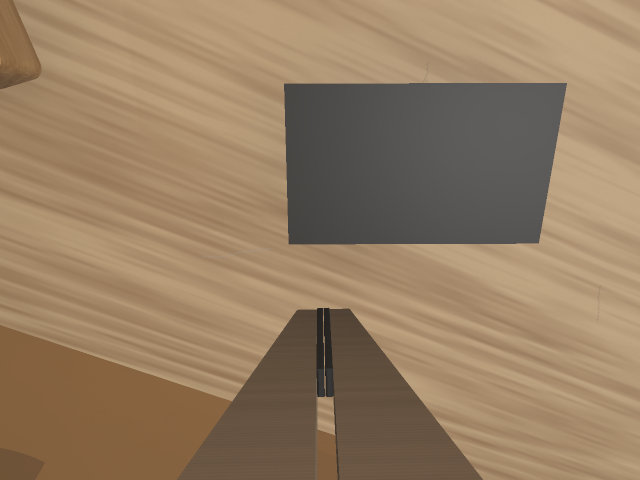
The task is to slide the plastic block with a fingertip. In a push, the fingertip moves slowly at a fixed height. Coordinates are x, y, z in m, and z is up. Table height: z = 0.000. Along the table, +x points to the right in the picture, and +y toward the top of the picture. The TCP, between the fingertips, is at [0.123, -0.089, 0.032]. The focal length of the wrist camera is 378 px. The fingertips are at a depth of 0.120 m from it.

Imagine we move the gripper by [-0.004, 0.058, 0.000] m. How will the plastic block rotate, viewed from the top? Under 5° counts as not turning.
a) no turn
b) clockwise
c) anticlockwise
b
